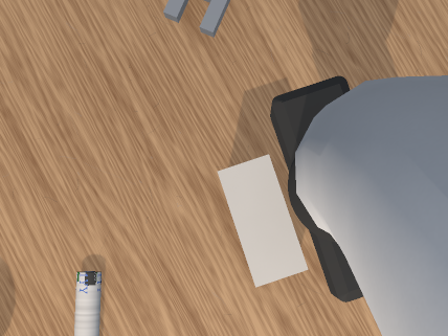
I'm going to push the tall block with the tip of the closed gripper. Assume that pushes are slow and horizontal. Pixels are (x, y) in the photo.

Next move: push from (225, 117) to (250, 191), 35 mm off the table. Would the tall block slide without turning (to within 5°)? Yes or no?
Yes
